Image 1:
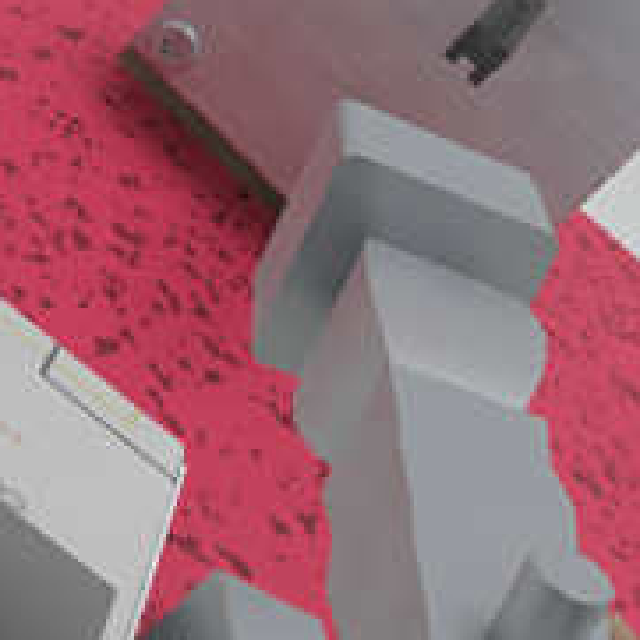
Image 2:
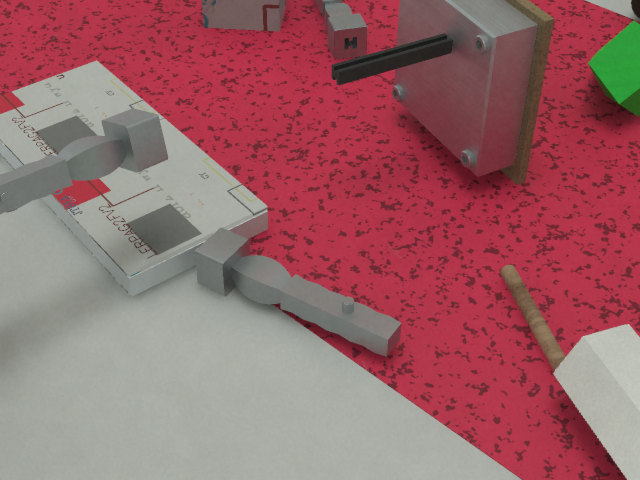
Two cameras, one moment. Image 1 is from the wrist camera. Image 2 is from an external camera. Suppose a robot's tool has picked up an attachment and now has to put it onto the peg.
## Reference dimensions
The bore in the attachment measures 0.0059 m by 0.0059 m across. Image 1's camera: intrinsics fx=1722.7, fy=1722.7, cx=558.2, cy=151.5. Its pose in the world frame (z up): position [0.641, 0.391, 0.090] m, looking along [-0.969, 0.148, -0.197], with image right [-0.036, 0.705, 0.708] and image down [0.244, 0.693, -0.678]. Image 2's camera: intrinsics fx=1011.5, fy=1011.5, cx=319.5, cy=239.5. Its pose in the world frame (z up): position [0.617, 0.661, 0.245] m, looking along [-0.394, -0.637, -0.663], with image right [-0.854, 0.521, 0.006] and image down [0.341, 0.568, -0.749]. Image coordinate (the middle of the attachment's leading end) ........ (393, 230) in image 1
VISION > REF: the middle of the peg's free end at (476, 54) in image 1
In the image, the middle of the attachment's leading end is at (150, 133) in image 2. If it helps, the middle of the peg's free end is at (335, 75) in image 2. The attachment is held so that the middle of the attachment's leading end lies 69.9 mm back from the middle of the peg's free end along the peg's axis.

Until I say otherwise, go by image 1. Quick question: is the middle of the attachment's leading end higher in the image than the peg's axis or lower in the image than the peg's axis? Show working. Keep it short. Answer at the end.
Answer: Leading end at (393, 230), peg at (476, 54)
Gap along the axis ≈ 69.9 mm
Pushed straight on, it lands at (501, 75)
Its miss has a component of 21.5 px toward the bottom of the picture
Scale that way ≈ 8.89 px/mm
Offset = 21.5 / 8.89 = 2.4 mm
Final answer: lower

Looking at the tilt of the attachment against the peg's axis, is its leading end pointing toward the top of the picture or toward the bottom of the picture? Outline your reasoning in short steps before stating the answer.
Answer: Leading end at (393, 230)
30 mm back along its center line: (429, 430)
If it were straight, that would be at (299, 365)
The difference has a component of 68.3 px toward the bottom of the picture
At about 17.25 px/mm, that's 68.3 / 17.25 = 4.0 mm
Its back end leans asin(4.0 / 30) = 8° that way, so its leading end points toward the top of the picture
Final answer: up

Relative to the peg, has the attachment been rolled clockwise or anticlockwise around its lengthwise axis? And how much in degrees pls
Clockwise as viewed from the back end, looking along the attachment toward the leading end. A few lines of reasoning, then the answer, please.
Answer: Across its leading end, its midline runs from (292, 189) to (491, 269)
Matched to the peg, that would run from (312, 161) to (471, 296)
So it's rolled about 19° anticlockwise
Final answer: anticlockwise, 19°
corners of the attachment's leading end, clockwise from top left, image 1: (338, 92), (538, 177), (445, 359), (247, 284)
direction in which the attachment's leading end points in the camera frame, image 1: [-0.16, -0.33, 0.93]
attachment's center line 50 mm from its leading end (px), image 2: (11, 190)
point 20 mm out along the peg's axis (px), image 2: (284, 89)
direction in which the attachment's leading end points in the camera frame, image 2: [0.73, -0.39, 0.56]
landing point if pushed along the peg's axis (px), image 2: (340, 79)

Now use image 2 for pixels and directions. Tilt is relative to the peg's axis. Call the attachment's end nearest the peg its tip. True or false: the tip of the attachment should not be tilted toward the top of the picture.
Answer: True

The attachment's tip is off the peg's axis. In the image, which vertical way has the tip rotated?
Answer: Up
